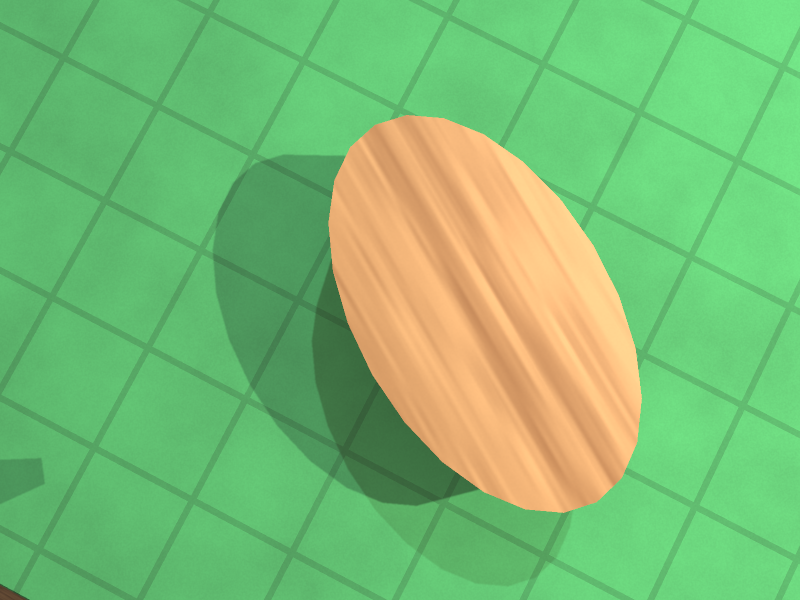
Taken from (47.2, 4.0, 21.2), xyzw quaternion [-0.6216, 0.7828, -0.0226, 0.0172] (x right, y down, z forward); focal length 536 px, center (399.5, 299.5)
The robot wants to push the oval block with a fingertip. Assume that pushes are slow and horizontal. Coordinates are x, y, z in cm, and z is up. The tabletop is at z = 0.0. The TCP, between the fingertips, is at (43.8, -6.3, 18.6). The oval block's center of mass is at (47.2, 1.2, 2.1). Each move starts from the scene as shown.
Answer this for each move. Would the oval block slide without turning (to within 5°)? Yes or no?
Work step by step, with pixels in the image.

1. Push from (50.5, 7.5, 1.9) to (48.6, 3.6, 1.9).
Center of mass: (474, 312)
Path: (284, 264) to (400, 291)
Looking along the push, its line passes 0.1 cm left of the center of mass.
That leaves almost no lever to turn it.
Answer: Yes

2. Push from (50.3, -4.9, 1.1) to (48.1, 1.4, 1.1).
Center of mass: (474, 312)
Path: (609, 196) to (461, 292)
Looking along the push, its line passes 0.8 cm right of the center of mass.
Pushing on the right turns it counterclockwise.
Answer: No

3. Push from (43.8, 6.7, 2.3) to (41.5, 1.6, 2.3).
Center of mass: (474, 312)
Path: (344, 443) to (502, 474)
Looking along the push, its line passes 5.4 cm right of the center of mass.
Pushing on the right turns it counterclockwise.
Answer: No

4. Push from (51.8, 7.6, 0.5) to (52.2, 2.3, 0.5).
Center of mass: (474, 312)
Path: (282, 236) to (413, 196)
Looking along the push, its line passes 5.0 cm left of the center of mass.
Pushing on the left turns it clockwise.
Answer: No

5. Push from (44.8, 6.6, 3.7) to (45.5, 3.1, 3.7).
Center of mass: (474, 312)
Path: (337, 423) to (438, 374)
Looking along the push, its line passes 1.3 cm right of the center of mass.
Pushing on the right turns it counterclockwise.
Answer: No
